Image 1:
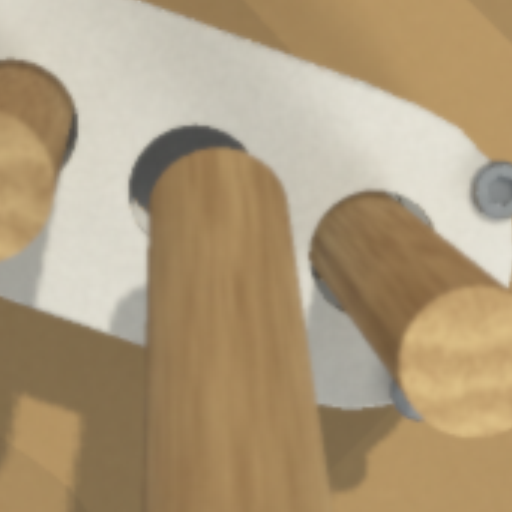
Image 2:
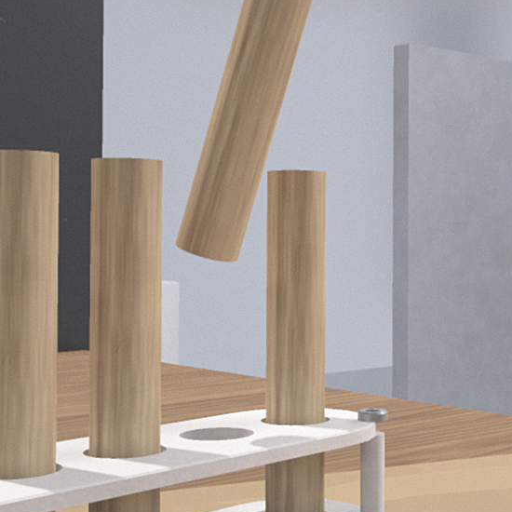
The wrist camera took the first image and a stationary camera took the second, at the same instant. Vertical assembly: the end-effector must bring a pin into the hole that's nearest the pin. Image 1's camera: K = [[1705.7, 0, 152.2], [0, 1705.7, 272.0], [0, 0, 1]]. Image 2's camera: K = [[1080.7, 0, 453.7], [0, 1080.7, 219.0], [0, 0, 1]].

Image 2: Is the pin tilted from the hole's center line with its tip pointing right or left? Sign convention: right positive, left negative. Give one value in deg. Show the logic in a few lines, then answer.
Tip at [206, 251]
30 mm back along its center line: [248, 104]
If it were straight, that would be at [207, 98]
The difference has a component of 40.3 px right
At about 5.25 px/mm, that's 40.3 / 5.25 = 7.7 mm
Its tail end leans asin(7.7 / 30) = 15° that way, so its tip points left
Final answer: -15
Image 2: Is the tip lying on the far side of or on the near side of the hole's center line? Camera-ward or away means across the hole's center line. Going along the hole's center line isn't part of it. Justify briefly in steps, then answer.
Tip at [206, 251], hole at [216, 433]
Gap along the axis ≈ 35.4 mm
Pushed straight in, it lands at [205, 432]
Its miss has a component of 1.4 px to the far side
Scale that way ≈ 0.91 px/mm
Offset = 1.4 / 0.91 = 1.5 mm
Final answer: Far side
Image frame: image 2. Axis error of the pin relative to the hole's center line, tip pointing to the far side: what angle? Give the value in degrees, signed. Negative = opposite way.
11
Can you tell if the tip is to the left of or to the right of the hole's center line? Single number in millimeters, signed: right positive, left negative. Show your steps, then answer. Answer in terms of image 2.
Tip at [206, 251], hole at [216, 433]
Gap along the axis ≈ 35.4 mm
Pushed straight in, it lands at [205, 432]
Its miss has a component of 11.5 px left
Scale that way ≈ 5.26 px/mm
Offset = 11.5 / 5.26 = 2.2 mm
Final answer: -2.2
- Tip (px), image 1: [218, 212]
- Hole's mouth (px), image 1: [194, 191]
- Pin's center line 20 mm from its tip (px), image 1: [225, 327]
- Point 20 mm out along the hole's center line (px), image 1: [205, 217]
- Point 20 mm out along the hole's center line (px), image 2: [217, 330]
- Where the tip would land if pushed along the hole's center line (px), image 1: [196, 166]
